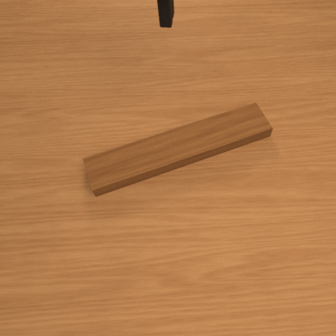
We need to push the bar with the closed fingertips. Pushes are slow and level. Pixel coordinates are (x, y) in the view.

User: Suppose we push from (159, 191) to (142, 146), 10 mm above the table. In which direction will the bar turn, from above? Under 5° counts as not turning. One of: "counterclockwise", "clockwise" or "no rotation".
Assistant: clockwise
